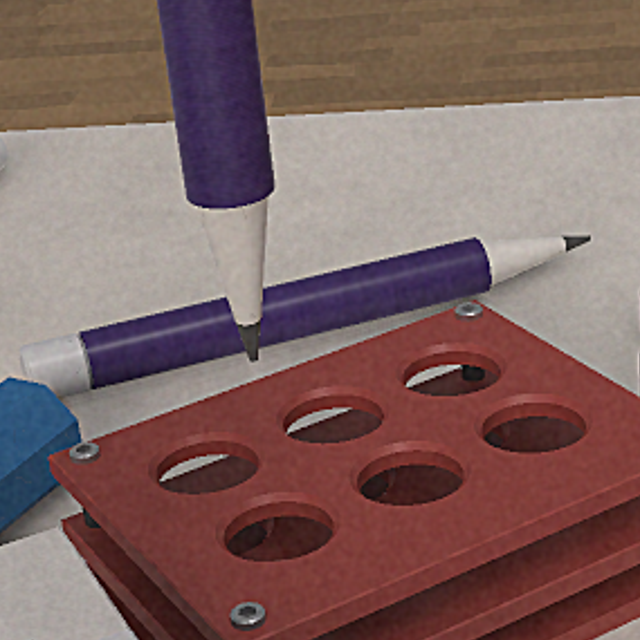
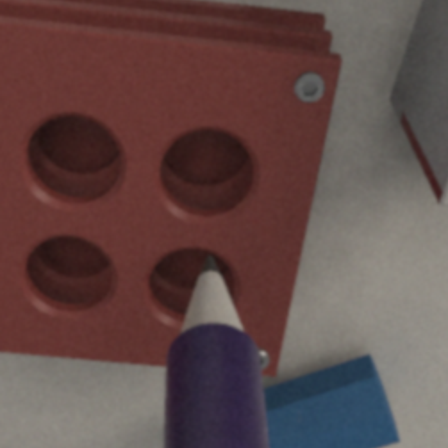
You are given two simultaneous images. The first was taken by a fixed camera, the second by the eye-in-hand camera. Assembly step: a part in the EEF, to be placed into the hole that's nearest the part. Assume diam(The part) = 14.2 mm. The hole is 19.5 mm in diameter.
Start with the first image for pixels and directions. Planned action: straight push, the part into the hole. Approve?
Yes. It's lined up and straight, so guide it straight in.
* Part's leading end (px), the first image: (253, 359)
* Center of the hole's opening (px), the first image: (277, 525)
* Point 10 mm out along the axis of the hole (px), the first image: (271, 477)
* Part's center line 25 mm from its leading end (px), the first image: (234, 222)
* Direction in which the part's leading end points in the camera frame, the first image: [0.10, 0.87, 0.48]
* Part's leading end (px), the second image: (209, 259)
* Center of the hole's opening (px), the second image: (206, 177)
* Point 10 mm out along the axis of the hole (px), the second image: (207, 199)
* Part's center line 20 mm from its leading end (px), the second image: (211, 322)
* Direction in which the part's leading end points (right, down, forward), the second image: [0.01, -0.59, 0.81]
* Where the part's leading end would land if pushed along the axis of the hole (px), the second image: (206, 178)
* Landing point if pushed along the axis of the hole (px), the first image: (276, 524)

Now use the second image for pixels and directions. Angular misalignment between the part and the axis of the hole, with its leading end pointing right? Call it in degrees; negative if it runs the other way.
0
